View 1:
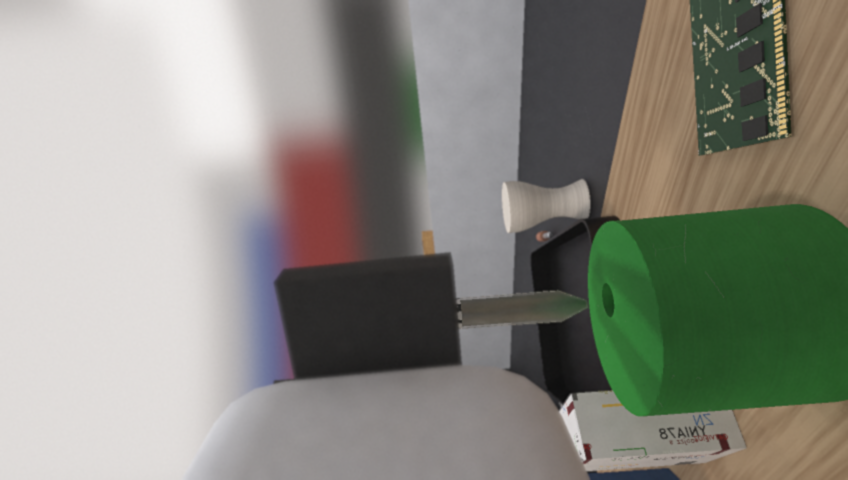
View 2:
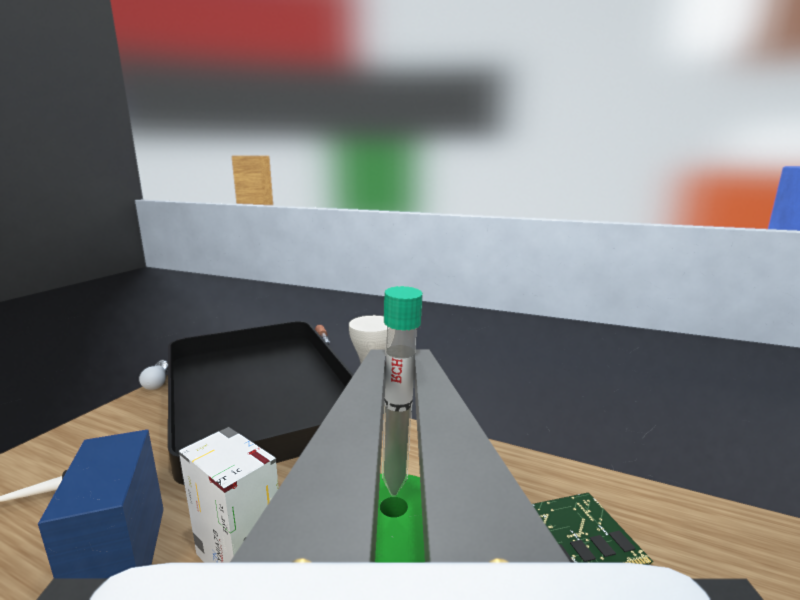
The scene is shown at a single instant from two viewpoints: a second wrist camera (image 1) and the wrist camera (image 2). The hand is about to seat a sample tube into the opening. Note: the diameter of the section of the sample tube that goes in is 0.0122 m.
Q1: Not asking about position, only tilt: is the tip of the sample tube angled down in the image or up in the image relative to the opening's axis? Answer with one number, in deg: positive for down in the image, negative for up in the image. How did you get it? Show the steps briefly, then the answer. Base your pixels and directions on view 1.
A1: Tip at (586, 303)
50 mm back along its center line: (462, 313)
If it were straight, that would be at (462, 314)
The difference has a component of 1.6 px up in the image
At about 2.51 px/mm, that's 1.6 / 2.51 = 0.6 mm
Its rear end leans asin(0.6 / 50) = 1° that way, so its tip points down in the image
Answer: 1
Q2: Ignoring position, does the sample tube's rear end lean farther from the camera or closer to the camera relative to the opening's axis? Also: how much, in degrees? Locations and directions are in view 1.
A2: Closer, 4°
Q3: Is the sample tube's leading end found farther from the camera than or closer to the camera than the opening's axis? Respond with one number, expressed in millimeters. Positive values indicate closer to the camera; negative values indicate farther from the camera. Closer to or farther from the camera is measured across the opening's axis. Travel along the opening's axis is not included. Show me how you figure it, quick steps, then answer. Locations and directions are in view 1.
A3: View 1: tip at (586, 303), opening at (607, 300)
View 2: tip at (393, 494), opening at (393, 506)
Let g be the gap along the axis, d the offset away from view 1's camera, and s the offset downward in view 1
s ≈ 0.8 mm
In view 1 it looks 8.1 mm out along the axis: 0.95 g + 0.31 d = 8.1
In view 2 it looks 0.0 mm across the axis (right is positive): -0.44 d - 0.9 s = 0.0
Solving: g = 9.1 mm, d = -1.6 mm
Answer: 1.6
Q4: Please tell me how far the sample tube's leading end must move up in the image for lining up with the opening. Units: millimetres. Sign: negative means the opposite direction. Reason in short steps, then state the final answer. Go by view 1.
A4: Tip at (586, 303), opening at (607, 300)
Gap along the axis ≈ 9.0 mm
Pushed straight in, it lands at (609, 301)
Its miss has a component of 2.0 px down in the image
Scale that way ≈ 2.52 px/mm
Offset = 2.0 / 2.52 = 0.8 mm
Answer: 0.8
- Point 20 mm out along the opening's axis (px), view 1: (557, 304)
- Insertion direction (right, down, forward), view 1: [0.99, -0.09, -0.05]
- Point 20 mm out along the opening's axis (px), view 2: (393, 472)
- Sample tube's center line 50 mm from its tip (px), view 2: (398, 405)
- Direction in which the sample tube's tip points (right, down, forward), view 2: [-0.04, 0.94, 0.35]
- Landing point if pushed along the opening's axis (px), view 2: (393, 509)
